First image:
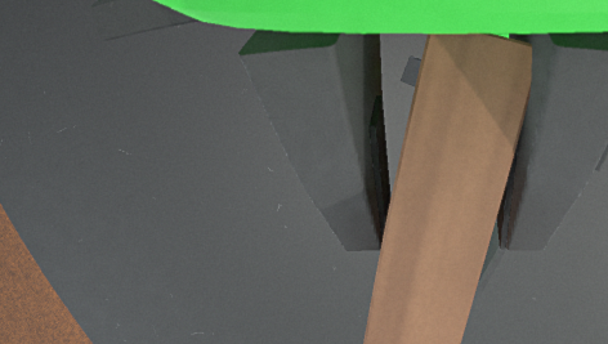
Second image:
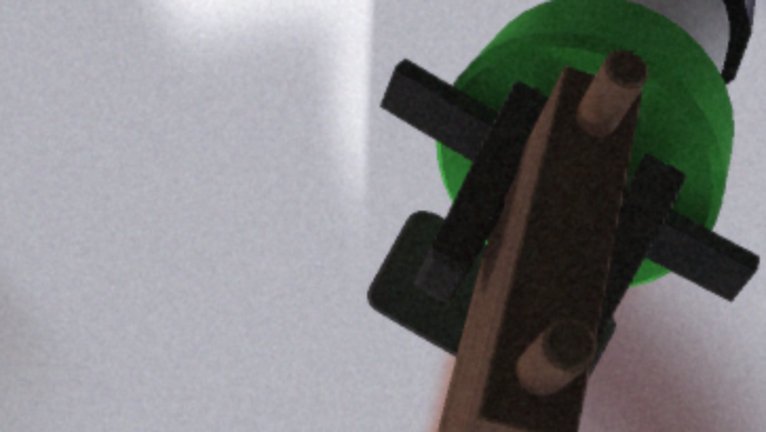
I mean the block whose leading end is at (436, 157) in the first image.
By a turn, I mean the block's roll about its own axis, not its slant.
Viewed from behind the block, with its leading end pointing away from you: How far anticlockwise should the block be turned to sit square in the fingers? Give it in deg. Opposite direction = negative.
13
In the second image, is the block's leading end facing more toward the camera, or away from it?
Toward
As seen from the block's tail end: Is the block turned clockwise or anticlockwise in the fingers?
Clockwise
